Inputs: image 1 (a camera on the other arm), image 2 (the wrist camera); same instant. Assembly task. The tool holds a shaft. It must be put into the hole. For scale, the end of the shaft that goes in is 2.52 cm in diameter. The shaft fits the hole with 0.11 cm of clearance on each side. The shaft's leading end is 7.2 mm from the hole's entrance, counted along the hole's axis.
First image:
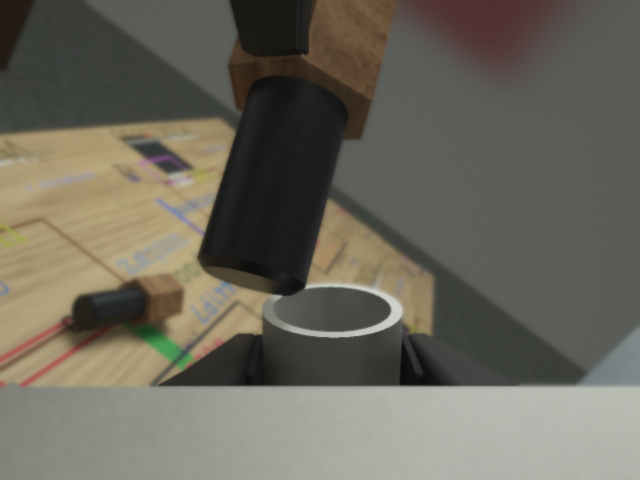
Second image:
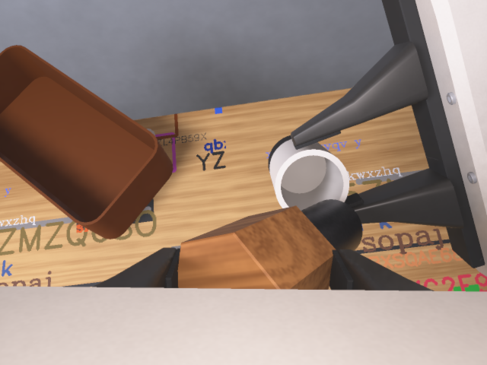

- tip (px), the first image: [248, 282]
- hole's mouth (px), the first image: [331, 307]
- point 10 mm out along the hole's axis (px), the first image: [332, 265]
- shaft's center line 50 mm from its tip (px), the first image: [303, 89]
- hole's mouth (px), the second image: [312, 186]
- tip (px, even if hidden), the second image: [335, 227]
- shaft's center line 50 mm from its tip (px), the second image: [278, 263]
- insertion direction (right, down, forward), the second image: [0.01, -0.24, 0.97]
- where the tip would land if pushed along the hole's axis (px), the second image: [331, 221]
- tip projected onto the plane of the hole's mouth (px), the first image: [249, 311]
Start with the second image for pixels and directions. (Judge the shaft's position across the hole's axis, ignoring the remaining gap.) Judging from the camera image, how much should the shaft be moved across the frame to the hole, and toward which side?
9.5 mm toward the left
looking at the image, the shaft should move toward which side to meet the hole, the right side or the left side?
the left side
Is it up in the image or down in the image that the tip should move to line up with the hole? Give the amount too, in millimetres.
up, 16.4 mm
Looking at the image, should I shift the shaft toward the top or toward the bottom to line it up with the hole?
Shift it toward the top of the image.
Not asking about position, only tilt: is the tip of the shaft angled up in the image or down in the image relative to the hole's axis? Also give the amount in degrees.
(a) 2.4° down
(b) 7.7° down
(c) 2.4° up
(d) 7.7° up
a
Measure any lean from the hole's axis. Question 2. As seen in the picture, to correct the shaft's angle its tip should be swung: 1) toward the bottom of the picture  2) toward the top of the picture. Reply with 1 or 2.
2
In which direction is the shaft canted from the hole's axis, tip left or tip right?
right
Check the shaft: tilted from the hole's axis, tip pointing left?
no
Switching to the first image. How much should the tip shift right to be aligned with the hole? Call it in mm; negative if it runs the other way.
18.8
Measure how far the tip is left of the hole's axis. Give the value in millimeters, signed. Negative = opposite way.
18.8
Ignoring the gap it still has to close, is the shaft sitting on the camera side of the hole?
Yes
